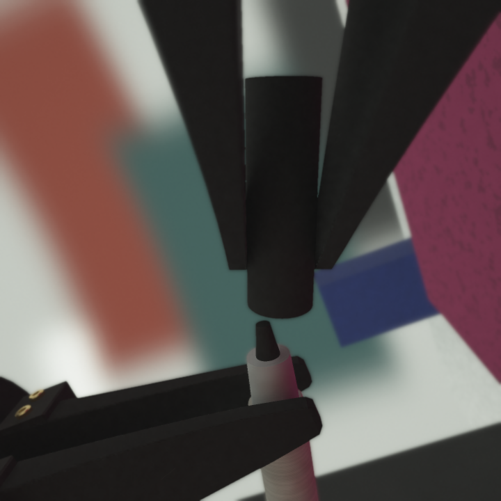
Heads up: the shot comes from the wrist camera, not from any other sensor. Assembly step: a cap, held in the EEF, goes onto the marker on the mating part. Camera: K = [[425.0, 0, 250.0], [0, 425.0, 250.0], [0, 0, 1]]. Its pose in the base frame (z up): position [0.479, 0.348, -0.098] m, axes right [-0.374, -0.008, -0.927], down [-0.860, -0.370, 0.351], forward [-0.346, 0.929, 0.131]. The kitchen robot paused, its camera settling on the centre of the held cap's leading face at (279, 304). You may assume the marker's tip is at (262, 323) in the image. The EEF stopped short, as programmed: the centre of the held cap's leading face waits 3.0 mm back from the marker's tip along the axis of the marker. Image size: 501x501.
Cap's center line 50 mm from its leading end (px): (283, 88)
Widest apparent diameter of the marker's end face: 15 px
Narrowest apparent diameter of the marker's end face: 7 px
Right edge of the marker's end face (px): (270, 322)
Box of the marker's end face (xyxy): [255, 320, 270, 327]
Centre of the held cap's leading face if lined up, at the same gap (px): (260, 312)
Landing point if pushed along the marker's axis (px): (281, 315)
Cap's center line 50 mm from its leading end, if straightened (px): (247, 91)
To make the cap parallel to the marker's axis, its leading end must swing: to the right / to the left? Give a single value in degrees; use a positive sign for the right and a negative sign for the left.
9
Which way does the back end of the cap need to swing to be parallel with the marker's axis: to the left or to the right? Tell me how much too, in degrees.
Left, 9°
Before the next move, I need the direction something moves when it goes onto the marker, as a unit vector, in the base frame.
[-0.97, -0.09, 0.22]
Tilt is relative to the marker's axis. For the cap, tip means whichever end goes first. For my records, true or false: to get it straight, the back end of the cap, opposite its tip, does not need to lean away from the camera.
False
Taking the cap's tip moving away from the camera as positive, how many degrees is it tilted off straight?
2°
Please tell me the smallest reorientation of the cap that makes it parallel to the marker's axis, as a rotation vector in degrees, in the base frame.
[1, -9, 2]
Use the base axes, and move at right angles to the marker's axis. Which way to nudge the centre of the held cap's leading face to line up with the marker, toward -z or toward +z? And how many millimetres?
+z, 5 mm
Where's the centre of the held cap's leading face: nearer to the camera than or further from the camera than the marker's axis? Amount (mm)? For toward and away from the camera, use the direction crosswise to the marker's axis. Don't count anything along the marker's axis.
Further, 3 mm
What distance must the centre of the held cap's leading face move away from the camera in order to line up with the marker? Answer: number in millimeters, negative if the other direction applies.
-3
